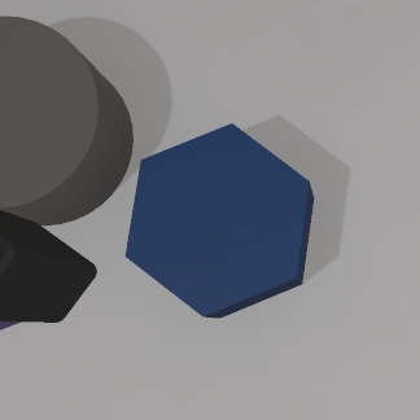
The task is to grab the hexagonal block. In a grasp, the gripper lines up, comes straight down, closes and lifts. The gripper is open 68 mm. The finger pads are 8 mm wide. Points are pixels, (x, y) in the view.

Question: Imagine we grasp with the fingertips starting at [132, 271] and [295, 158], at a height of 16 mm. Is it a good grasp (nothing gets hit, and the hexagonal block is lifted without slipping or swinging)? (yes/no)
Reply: yes
